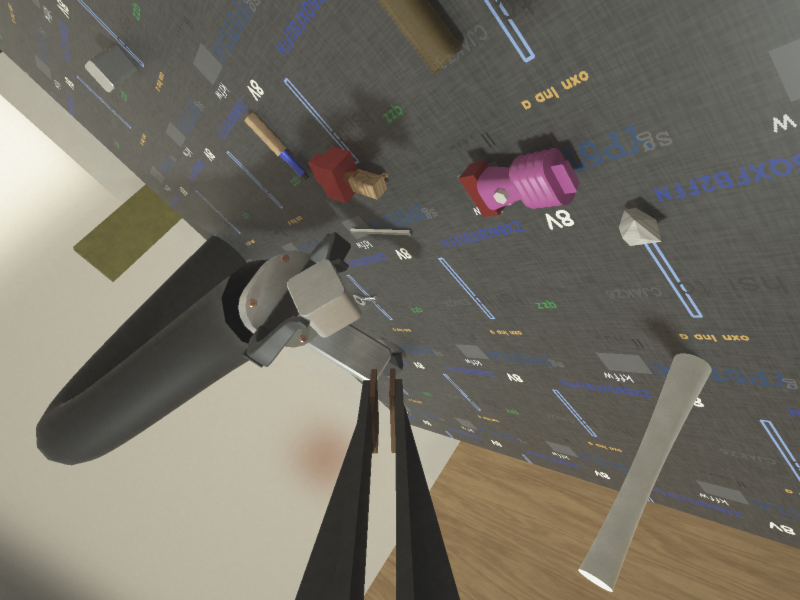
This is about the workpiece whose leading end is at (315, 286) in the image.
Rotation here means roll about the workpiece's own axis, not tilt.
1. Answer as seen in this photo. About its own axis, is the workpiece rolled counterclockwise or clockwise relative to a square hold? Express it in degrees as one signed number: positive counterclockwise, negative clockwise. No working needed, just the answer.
-31
